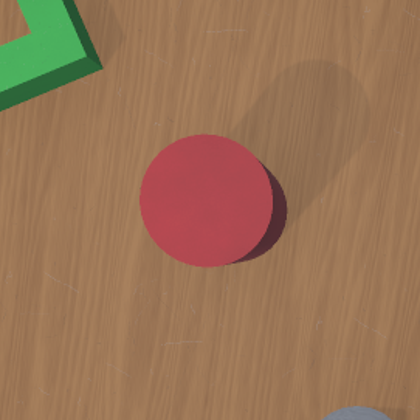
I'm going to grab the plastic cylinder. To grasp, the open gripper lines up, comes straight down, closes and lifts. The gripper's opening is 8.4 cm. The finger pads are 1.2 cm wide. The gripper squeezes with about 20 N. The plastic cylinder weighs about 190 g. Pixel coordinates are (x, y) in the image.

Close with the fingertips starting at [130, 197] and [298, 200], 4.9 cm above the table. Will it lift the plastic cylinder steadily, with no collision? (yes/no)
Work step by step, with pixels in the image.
Way in: clear.
The fingers overlap it by 2.0 cm from their tips.
Width at the pads: 6.1 cm
Once gripped, the pads press on it head-on.
Weight: about 190 g
Center of mass: [222, 206], 0.3 cm horizontally from the middle of where it's gripped
The pads can hold that.
Answer: yes
